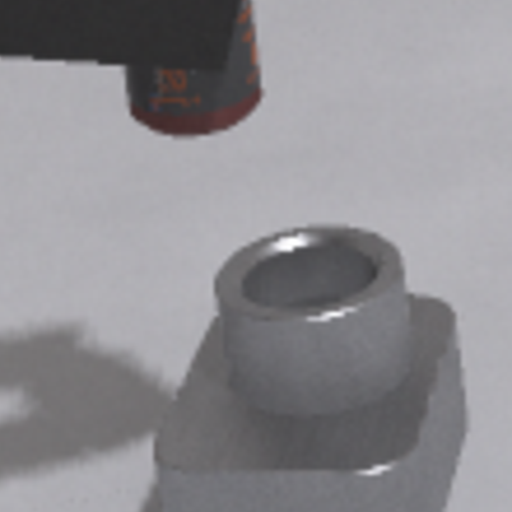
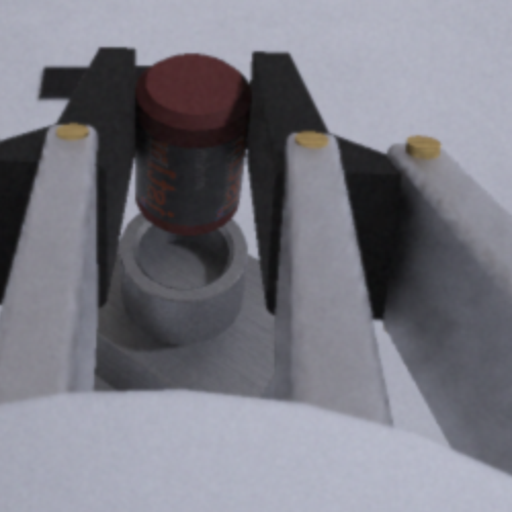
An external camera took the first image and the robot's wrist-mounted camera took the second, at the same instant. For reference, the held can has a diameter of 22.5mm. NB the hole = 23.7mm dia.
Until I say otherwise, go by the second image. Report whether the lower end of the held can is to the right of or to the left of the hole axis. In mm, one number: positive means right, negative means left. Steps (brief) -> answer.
Leading end at x=186, y=201, hole at x=183, y=247
Gap along the axis ≈ 35.7 mm
Pushed straight in, it lands at x=184, y=299
Its miss has a component of 2.1 px right
Scale that way ≈ 3.98 px/mm
Offset = 2.1 / 3.98 = 0.5 mm
Final answer: 0.5
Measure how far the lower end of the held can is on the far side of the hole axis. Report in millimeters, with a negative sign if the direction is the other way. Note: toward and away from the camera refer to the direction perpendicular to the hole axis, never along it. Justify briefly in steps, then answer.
The second image: leading end at x=186, y=201, hole at x=183, y=247
The first image: leading end at x=197, y=111, hole at x=308, y=270
Let g be the gap along the axis, d the offset away from the second image's camera, and s the offset to the right in the second image
s ≈ 0.5 mm
In the second image it looks 9.8 mm out along the axis: 0.62 g + 0.78 d = 9.8
In the first image it looks 28.6 mm out along the axis: 0.88 g + 0.16 d - 0.45 s = 28.6
Solving: g = 35.6 mm, d = -15.7 mm
Final answer: -15.7
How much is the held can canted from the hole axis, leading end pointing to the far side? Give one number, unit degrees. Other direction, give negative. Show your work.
If it were straight, the held can would be seen about 42° from end-on
It's seen about 43° from end-on
Its top leans 43 - 42 = 1° to the far side, so its leading end points to the near side
Final answer: -1
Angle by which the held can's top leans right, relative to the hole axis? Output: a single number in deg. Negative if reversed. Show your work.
Leading end at x=186, y=201
30 mm back along its center line: x=193, y=94
If it were straight, that would be at x=189, y=96
The difference has a component of 3.7 px right
At about 5.19 px/mm, that's 3.7 / 5.19 = 0.7 mm
Its top leans asin(0.7 / 30) = 1° that way, so its leading end points left
Final answer: 1
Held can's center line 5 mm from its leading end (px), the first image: x=193, y=84
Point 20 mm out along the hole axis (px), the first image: x=294, y=167
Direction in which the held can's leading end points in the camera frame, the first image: [0.09, 0.94, 0.33]
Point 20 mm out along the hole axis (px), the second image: x=184, y=194
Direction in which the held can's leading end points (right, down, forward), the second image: [-0.03, 0.78, 0.63]
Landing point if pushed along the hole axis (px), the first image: x=225, y=298
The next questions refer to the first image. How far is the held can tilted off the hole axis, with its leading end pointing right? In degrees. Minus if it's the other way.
-2
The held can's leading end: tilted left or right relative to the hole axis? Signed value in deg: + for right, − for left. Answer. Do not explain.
-2
